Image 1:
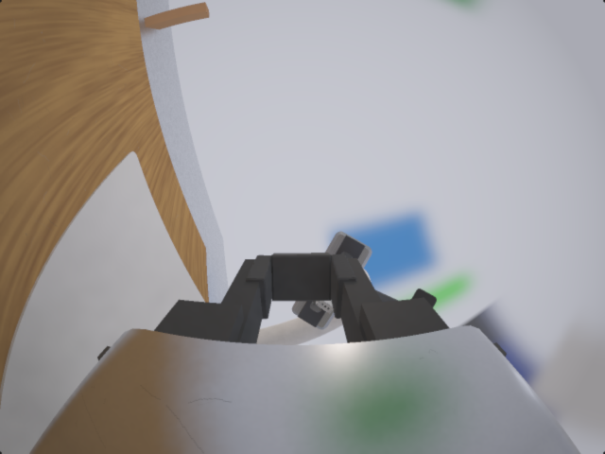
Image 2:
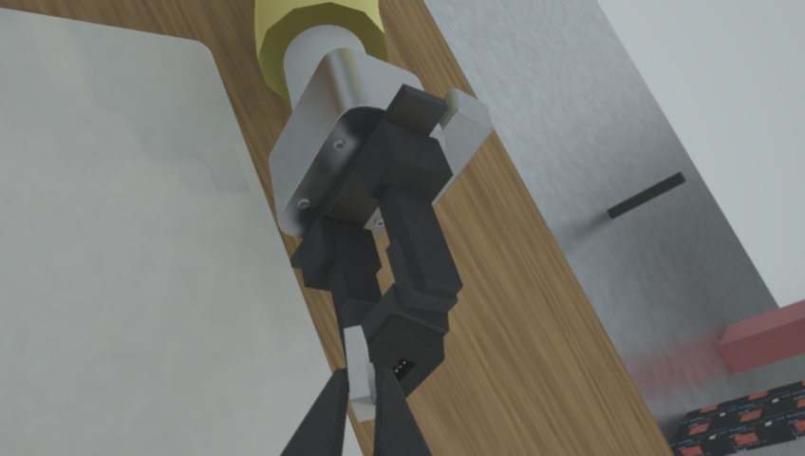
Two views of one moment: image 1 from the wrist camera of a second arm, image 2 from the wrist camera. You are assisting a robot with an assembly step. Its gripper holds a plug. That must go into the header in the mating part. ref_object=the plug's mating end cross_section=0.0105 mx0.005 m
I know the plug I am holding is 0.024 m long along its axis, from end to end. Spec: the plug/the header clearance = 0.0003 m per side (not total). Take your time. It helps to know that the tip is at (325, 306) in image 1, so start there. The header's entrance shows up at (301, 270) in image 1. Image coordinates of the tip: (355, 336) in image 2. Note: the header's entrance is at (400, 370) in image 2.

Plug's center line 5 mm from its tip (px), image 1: (324, 302)
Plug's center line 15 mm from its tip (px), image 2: (360, 380)
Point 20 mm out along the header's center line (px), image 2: (400, 423)
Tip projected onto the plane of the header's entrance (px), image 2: (357, 319)
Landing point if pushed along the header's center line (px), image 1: (326, 310)
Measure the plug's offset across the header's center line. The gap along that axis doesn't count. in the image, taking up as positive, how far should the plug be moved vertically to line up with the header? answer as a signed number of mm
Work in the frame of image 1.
+23.6 mm
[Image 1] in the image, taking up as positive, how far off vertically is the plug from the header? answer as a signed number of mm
-23.6 mm
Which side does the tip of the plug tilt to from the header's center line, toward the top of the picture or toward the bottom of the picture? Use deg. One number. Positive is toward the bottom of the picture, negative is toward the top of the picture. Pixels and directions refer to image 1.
9.5
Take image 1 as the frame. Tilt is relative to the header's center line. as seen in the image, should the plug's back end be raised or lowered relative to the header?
it should be lowered.
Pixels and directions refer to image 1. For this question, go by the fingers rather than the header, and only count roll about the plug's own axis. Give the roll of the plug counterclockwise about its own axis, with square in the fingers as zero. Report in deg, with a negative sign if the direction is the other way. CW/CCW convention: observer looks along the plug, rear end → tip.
7.9
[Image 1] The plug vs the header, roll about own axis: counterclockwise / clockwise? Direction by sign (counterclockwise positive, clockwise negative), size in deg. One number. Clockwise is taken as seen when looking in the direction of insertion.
38.9
